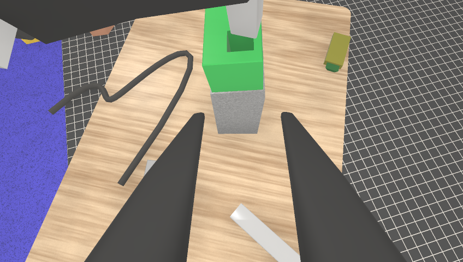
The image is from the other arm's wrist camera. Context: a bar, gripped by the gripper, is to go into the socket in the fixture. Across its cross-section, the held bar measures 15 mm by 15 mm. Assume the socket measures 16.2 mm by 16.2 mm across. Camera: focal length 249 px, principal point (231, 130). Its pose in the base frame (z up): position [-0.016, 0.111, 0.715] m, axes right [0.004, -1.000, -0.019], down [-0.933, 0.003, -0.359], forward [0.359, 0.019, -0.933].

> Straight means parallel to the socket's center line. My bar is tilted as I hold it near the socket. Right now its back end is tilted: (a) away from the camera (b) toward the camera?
b

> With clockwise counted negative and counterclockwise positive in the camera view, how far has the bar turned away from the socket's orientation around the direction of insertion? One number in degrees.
-16°

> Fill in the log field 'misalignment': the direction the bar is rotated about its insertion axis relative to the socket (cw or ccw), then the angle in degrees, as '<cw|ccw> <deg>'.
cw 16

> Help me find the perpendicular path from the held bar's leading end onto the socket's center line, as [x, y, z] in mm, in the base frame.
[-0.2, 4.6, -0.5]

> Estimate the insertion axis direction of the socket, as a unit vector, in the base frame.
[0.00, -0.10, -1.00]

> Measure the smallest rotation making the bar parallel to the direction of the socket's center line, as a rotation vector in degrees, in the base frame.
[-1, 15, -1]

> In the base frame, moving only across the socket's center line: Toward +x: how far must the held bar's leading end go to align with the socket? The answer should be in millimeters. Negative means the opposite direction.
-0.2

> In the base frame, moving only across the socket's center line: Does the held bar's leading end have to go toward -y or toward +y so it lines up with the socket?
+y

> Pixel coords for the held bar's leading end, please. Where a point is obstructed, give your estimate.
(246, 23)

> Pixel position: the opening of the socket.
(240, 40)

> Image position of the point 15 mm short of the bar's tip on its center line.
(245, 7)

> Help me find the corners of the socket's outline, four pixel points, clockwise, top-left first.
(227, 30), (253, 28), (254, 50), (226, 52)

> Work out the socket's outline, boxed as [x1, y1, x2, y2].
[226, 28, 254, 52]

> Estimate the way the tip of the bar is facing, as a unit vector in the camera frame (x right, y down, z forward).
[0.09, 0.11, 0.99]

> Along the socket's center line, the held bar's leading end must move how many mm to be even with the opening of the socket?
12.5 mm

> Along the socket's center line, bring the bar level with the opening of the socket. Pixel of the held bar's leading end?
(247, 39)

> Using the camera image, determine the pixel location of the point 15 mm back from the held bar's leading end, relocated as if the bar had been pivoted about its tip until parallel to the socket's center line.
(244, 1)
